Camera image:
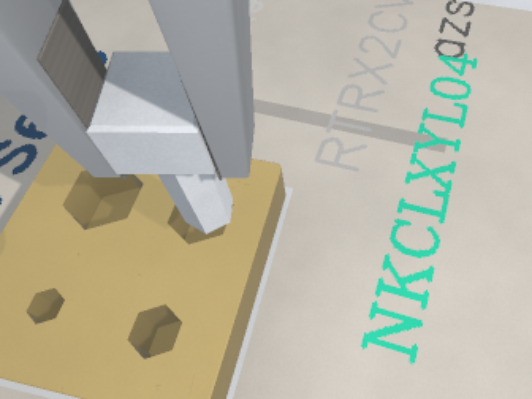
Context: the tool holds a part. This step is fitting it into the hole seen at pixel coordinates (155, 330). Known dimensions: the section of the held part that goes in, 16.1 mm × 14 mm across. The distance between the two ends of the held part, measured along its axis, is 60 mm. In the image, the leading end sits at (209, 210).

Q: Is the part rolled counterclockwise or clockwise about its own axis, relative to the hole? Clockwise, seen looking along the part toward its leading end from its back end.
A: counterclockwise
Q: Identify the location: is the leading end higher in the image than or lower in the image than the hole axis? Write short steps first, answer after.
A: Leading end at (209, 210), hole at (155, 330)
Gap along the axis ≈ 28.0 mm
Pushed straight in, it lands at (225, 244)
Its miss has a component of 87.6 px up in the image
Scale that way ≈ 2.84 px/mm
Offset = 87.6 / 2.84 = 30.8 mm
Final answer: higher
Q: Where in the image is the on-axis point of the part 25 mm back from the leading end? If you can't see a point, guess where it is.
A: (190, 170)
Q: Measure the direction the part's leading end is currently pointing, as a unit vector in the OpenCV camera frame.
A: [0.00, 0.53, 0.85]
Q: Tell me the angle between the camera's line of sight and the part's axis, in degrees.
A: 29
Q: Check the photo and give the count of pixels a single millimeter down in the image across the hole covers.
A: 3.1
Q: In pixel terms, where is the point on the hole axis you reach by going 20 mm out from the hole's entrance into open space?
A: (134, 315)
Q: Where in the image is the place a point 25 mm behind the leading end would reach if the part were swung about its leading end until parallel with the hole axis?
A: (190, 170)
